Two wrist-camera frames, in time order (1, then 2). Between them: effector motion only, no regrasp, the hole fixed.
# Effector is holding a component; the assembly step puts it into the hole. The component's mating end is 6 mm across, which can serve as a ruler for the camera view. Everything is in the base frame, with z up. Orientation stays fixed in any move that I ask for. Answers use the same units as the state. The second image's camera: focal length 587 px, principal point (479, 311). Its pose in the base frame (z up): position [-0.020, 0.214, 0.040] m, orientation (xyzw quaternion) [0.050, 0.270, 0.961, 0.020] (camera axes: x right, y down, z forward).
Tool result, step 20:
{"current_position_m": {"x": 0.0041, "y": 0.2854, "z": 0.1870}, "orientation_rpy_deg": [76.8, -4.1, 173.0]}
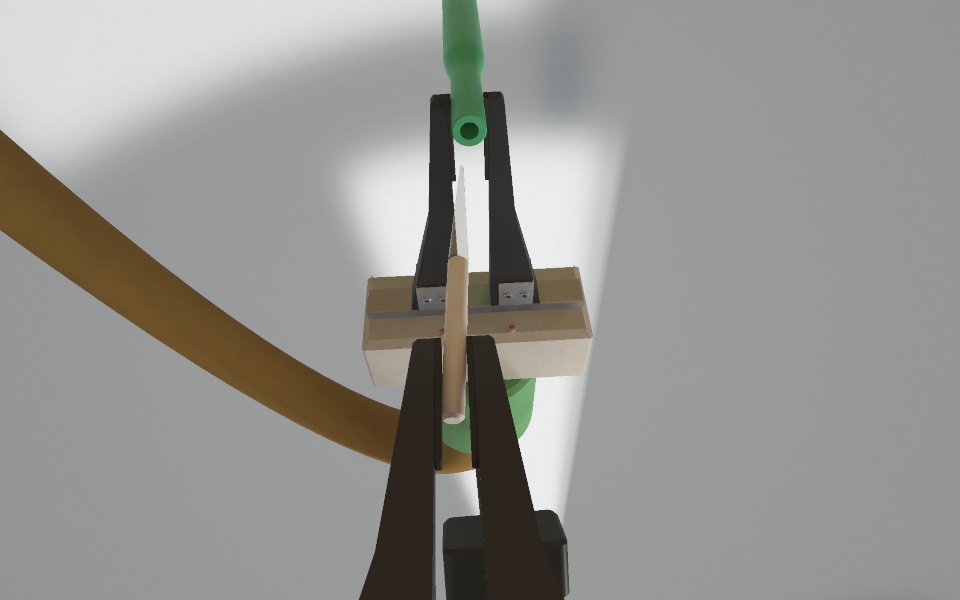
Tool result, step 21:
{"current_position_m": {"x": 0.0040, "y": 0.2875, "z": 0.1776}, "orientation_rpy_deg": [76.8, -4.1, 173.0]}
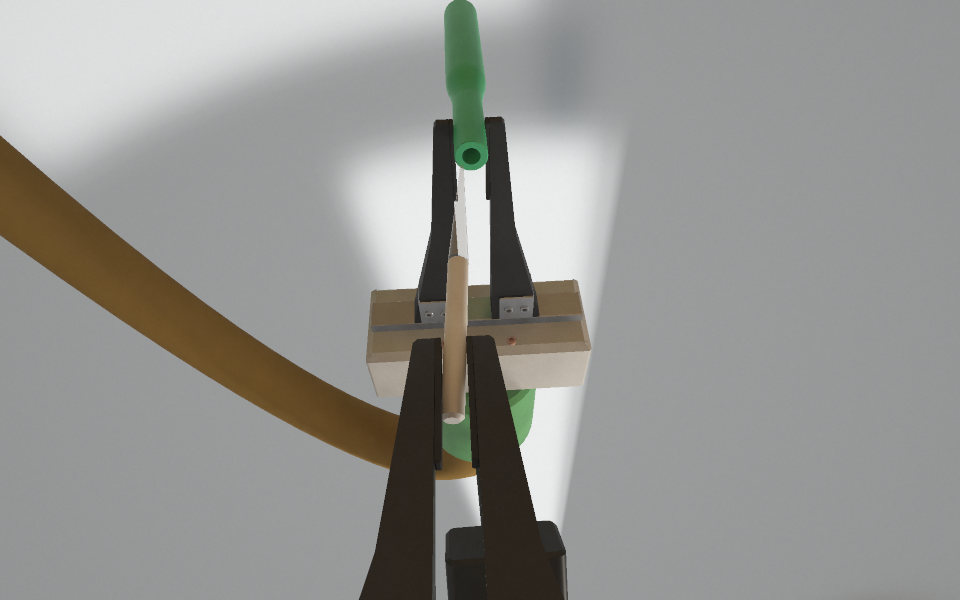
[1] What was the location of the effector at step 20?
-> {"x": 0.0041, "y": 0.2854, "z": 0.1870}
